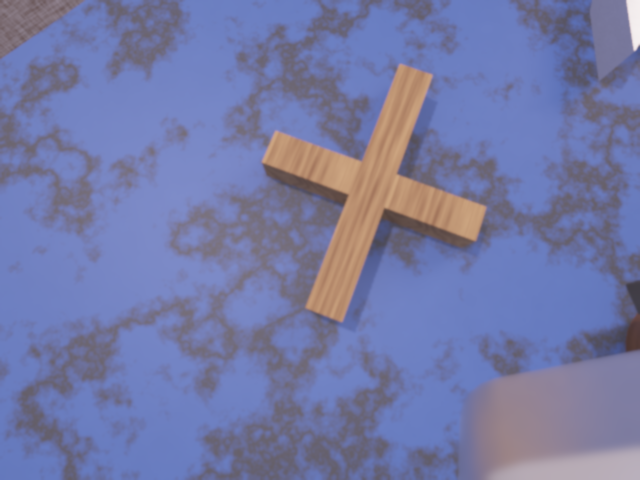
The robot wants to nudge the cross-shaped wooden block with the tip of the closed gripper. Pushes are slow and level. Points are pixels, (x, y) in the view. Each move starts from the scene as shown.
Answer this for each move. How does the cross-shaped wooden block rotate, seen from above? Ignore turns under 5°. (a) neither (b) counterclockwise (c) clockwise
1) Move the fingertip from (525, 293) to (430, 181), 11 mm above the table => b
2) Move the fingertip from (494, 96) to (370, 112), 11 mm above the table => b
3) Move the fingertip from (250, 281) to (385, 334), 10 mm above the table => b
